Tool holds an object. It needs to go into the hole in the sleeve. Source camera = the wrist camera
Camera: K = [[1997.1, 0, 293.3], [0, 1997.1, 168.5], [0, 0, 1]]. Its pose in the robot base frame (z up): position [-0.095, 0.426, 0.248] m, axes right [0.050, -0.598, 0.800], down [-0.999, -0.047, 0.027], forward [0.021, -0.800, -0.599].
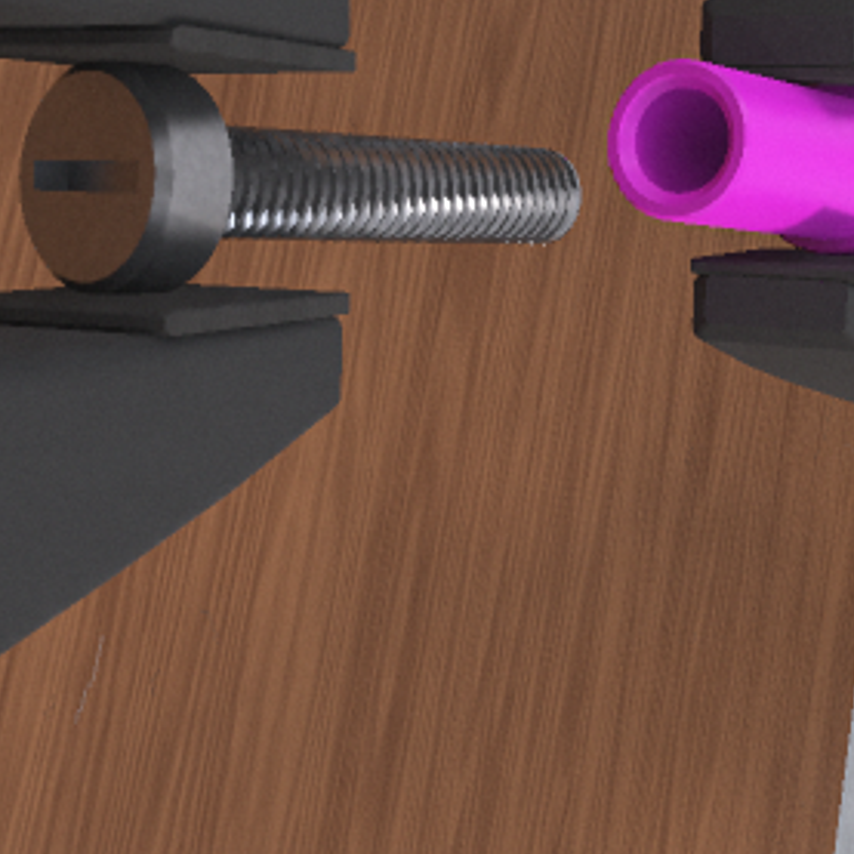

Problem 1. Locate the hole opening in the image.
(674, 139)
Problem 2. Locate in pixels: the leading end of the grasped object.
(544, 196)
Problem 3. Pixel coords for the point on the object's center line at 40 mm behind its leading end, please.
(179, 180)
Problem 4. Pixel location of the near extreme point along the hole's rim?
(722, 146)
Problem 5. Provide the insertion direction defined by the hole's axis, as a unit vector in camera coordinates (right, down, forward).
[0.65, 0.08, 0.76]
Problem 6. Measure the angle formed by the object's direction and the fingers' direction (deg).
18 deg
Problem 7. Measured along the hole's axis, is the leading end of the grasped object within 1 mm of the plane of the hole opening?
No
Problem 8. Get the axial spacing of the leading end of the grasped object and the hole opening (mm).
21 mm
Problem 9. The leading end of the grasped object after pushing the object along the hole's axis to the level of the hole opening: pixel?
(674, 212)
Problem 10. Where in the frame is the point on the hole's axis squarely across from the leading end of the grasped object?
(545, 115)
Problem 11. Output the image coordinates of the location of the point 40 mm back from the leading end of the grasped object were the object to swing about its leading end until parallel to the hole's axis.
(208, 153)
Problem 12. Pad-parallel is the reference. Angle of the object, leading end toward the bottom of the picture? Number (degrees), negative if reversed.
1
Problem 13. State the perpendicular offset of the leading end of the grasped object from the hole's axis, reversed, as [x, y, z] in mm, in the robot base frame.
[6.6, -0.2, -0.4]
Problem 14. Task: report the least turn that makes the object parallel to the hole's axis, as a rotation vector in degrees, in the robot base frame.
[4, 0, -3]
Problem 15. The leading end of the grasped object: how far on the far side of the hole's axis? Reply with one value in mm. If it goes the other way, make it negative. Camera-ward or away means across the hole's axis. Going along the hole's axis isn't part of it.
-1
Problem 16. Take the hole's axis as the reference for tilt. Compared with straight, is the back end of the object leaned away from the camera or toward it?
Away from the camera
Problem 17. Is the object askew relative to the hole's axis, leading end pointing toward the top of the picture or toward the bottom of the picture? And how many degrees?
Up, 3 deg
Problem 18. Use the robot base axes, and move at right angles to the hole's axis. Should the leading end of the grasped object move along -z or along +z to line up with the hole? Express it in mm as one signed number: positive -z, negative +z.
0
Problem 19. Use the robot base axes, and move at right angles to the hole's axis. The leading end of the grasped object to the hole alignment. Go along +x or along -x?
+x
